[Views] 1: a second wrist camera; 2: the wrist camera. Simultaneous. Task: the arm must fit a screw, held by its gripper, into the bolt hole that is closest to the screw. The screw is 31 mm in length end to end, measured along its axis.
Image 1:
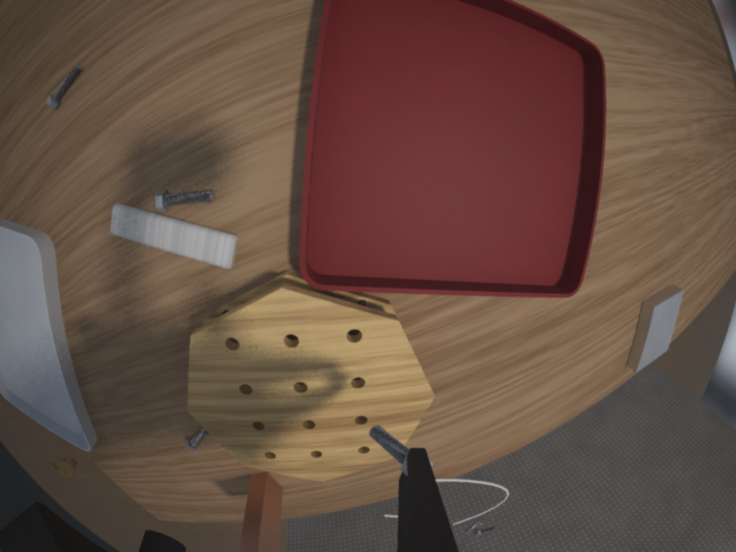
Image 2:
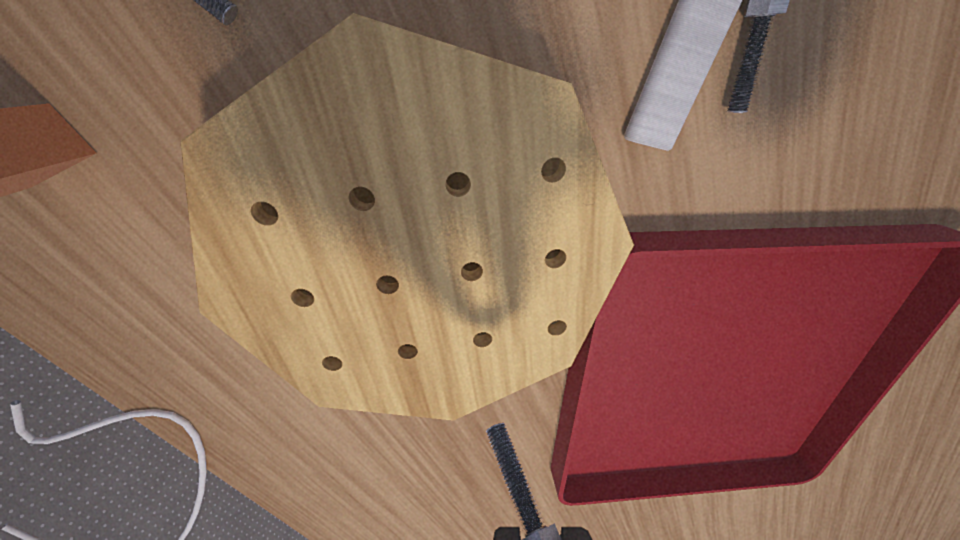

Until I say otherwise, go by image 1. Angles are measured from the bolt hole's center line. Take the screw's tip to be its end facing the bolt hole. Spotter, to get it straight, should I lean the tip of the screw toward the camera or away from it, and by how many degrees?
Toward the camera, 12.7°
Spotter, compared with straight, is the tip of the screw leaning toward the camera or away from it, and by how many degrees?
Away from the camera, 12.7°
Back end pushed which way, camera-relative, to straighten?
Away from the camera.
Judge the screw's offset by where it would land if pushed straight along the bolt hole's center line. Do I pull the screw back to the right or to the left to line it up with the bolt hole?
left
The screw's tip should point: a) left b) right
b
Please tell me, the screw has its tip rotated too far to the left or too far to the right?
Too far to the left.
